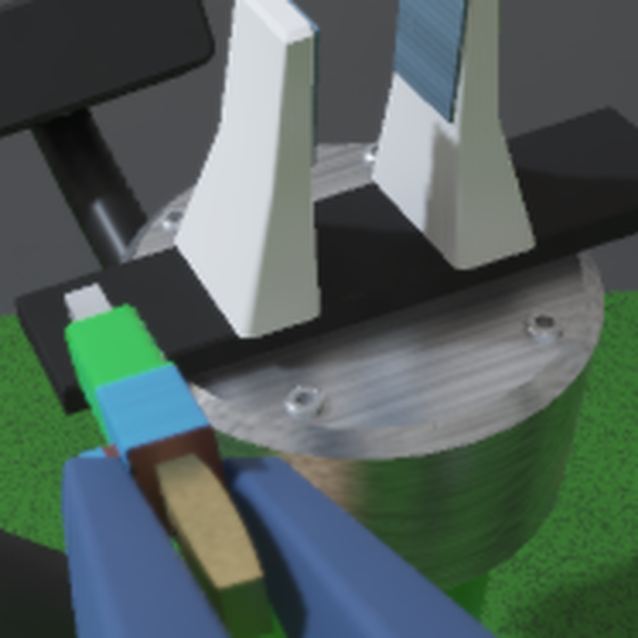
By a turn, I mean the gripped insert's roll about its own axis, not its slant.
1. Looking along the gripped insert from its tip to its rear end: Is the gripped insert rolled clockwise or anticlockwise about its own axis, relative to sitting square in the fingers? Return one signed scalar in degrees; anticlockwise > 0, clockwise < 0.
-19.3
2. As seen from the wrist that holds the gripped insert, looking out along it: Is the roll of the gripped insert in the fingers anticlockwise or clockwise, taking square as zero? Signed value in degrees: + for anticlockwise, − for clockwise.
19.3
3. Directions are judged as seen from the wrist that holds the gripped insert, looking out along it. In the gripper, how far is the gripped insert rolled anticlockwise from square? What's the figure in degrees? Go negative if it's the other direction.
19.3
